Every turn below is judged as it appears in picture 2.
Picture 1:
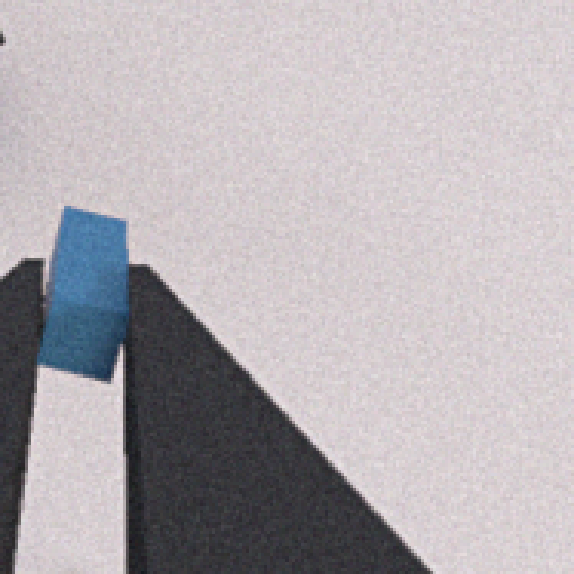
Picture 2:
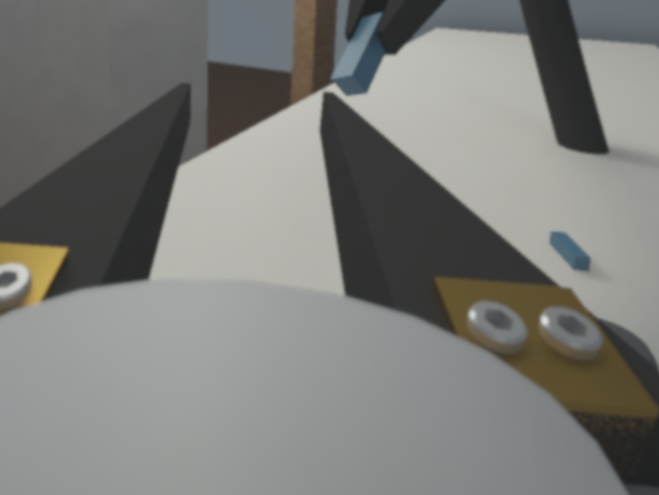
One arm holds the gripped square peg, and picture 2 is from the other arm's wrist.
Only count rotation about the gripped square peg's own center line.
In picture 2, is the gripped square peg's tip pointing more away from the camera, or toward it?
toward

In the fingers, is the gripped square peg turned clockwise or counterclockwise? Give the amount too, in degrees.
counterclockwise, 11°
